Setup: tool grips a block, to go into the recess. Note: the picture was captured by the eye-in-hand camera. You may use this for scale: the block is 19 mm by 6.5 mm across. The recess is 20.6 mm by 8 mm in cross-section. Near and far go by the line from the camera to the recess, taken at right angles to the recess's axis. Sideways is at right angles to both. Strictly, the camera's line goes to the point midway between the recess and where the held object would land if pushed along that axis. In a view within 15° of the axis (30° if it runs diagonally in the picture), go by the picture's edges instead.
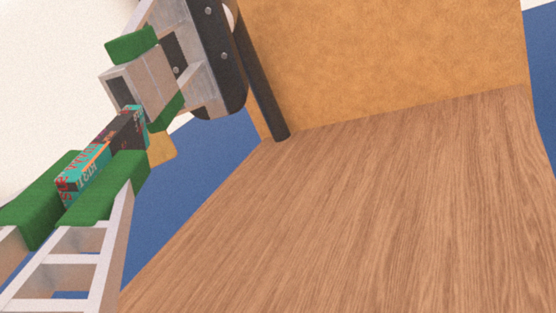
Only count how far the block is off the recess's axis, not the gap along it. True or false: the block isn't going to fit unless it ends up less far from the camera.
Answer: True

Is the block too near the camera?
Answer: No

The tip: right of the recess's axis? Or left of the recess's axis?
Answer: Right

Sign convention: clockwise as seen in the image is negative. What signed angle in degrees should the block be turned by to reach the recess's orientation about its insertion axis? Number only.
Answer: 16

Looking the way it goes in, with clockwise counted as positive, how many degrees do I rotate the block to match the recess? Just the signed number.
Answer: -16

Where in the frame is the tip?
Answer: (139, 124)

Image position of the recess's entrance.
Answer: (125, 100)

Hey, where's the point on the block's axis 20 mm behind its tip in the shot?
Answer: (122, 146)

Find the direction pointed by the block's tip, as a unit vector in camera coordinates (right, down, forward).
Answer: [-0.03, -0.51, 0.86]

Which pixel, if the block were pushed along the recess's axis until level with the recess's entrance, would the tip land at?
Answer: (141, 122)

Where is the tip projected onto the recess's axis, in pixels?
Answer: (122, 102)

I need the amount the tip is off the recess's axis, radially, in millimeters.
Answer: 11.3 mm
